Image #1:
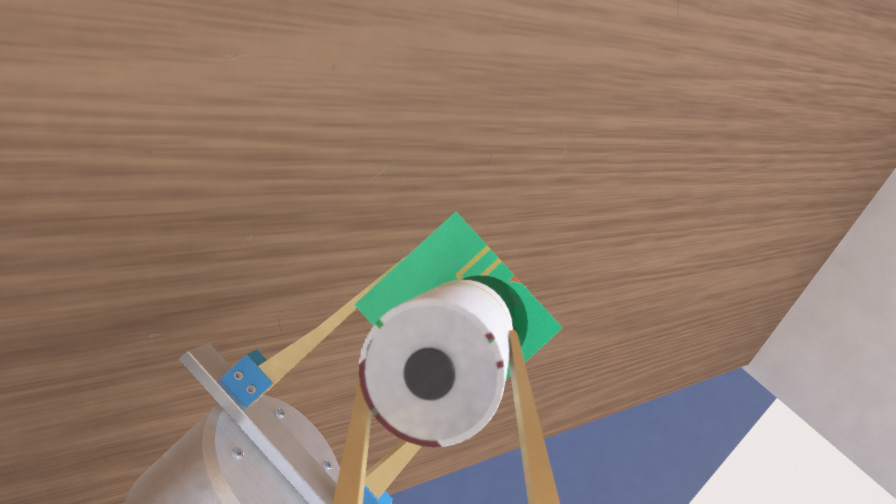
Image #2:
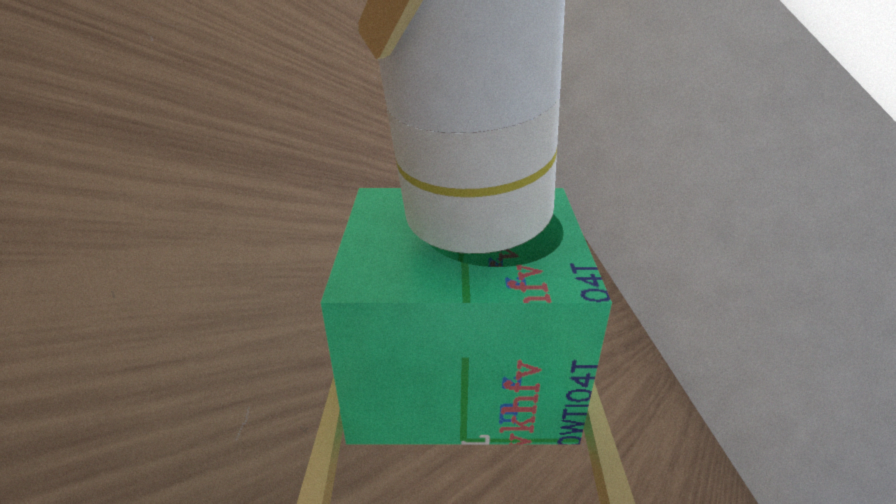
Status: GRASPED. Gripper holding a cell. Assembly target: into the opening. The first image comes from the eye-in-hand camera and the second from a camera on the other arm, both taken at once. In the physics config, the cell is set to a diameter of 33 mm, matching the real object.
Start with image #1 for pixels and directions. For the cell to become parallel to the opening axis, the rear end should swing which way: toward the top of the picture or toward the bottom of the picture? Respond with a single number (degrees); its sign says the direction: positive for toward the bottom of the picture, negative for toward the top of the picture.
-1
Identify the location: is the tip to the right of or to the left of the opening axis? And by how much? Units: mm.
Left, 6.1 mm
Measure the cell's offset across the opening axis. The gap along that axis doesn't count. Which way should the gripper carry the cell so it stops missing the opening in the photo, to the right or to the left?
It should carry it to the right.
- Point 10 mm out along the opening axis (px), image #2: (494, 189)
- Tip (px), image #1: (463, 327)
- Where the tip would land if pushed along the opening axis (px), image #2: (477, 236)
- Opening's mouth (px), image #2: (492, 226)
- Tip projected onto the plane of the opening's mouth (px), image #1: (463, 324)
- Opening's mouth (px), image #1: (480, 323)
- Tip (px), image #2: (478, 206)
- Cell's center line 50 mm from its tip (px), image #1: (438, 361)
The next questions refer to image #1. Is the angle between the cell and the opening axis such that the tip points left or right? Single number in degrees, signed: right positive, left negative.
8
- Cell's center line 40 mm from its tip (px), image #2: (467, 19)
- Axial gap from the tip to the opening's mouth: 8.0 mm
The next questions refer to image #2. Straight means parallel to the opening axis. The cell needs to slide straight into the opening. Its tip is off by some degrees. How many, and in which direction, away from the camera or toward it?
7 degrees, away from the camera.
